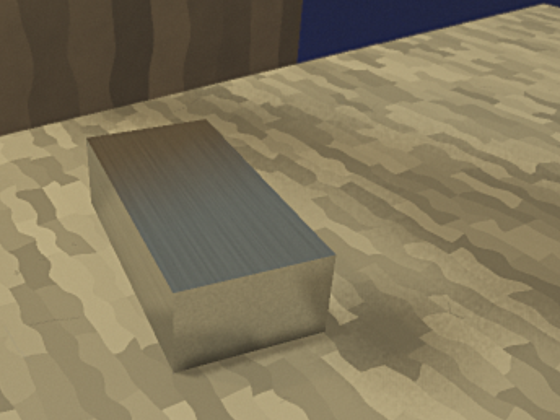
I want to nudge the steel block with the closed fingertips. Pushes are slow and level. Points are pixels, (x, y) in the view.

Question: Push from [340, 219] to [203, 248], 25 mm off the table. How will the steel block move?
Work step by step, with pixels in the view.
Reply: In the view, it goes mostly left.
The center of mass is at [192, 224]. Projected to the push's height, it's at [192, 210].
The push's line passes below the center of mass.
Pushing left, below the center of mass, turns it clockwise.
Answer: It slides, and turns clockwise by about 30° (seen from above).
